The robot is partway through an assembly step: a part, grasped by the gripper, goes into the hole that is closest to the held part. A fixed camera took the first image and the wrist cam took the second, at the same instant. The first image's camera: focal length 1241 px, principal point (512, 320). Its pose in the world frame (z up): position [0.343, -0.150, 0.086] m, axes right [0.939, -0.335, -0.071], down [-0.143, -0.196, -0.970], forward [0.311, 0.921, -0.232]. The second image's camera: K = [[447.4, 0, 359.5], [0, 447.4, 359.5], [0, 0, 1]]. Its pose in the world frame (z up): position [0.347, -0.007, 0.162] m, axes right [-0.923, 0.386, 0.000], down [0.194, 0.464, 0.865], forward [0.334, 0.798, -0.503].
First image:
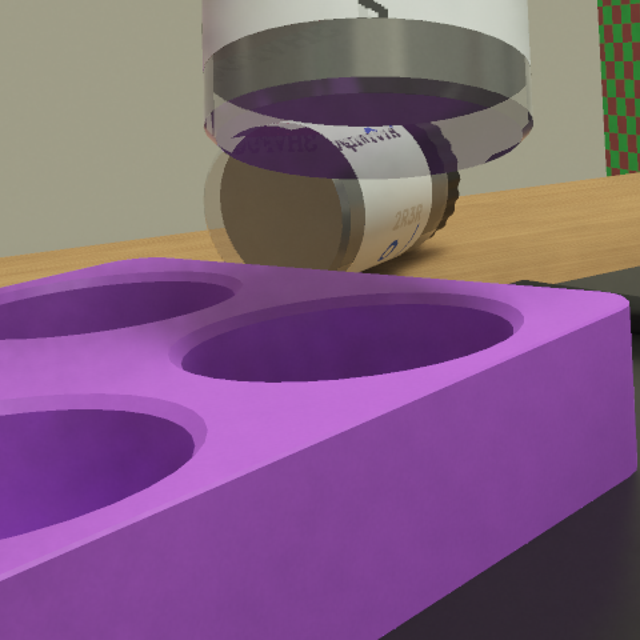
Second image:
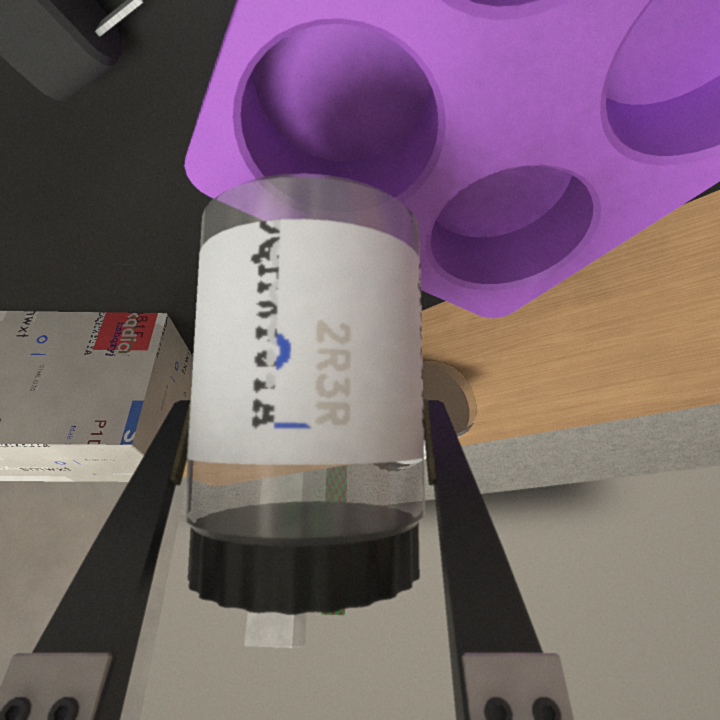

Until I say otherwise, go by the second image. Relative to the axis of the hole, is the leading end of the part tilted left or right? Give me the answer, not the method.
left
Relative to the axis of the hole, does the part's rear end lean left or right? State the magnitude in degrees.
right, 2°
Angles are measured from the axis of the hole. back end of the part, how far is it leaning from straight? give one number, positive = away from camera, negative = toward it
+21°
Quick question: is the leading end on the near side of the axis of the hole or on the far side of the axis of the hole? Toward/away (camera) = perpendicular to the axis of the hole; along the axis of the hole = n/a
far side
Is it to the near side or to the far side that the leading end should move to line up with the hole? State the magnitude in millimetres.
near side, 5.0 mm
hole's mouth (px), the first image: (348, 331)
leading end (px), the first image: (371, 141)
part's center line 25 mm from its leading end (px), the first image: (367, 8)
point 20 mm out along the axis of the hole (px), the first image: (337, 223)
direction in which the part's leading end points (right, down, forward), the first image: [0.05, 0.99, -0.14]
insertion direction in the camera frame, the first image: [0.07, 0.97, 0.23]
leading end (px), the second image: (313, 228)
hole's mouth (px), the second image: (340, 139)
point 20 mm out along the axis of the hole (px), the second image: (338, 182)
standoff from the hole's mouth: 33.8 mm
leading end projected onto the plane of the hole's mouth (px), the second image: (319, 152)
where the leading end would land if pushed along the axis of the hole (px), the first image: (389, 323)
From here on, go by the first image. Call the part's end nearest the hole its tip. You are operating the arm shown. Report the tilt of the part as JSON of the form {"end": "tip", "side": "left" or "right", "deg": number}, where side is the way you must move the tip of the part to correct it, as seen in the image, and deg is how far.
{"end": "tip", "side": "right", "deg": 4}
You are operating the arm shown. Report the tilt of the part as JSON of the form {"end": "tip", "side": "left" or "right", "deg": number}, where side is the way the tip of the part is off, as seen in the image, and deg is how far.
{"end": "tip", "side": "left", "deg": 4}
